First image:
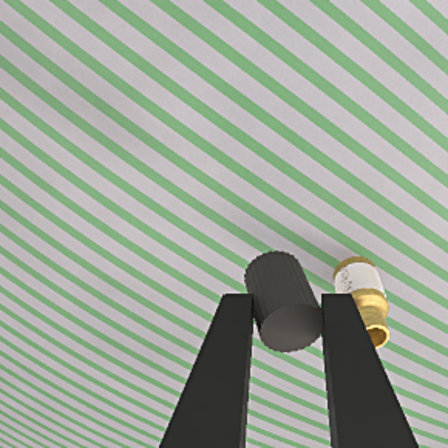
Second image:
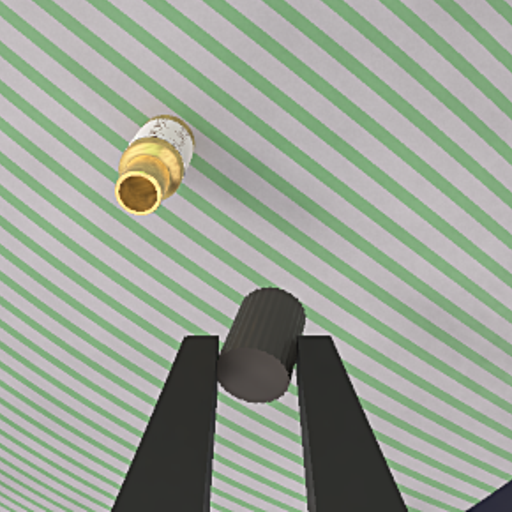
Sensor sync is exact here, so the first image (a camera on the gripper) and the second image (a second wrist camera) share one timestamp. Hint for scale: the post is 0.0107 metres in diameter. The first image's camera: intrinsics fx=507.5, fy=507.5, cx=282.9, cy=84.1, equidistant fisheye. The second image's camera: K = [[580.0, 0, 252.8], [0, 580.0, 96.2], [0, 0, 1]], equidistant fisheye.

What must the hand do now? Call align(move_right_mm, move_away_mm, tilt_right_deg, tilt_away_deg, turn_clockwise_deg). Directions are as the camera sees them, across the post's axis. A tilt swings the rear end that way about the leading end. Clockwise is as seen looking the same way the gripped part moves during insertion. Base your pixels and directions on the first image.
align(24.2, 33.4, -10, -2, 0)
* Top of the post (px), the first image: [372, 338]
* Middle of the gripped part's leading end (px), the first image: [273, 274]
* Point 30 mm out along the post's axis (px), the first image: [393, 412]
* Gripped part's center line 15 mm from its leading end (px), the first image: [285, 310]
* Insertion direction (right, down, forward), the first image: [-0.05, -0.26, 0.97]
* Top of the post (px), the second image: [137, 193]
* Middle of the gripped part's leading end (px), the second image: [272, 314]
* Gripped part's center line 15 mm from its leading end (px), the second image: [259, 355]
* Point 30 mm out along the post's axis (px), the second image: [99, 264]
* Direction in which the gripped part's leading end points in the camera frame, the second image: [0.22, -0.25, 0.94]
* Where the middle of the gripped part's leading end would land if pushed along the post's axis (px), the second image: [273, 307]
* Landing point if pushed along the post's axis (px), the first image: [272, 268]
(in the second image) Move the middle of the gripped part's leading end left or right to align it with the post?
Left
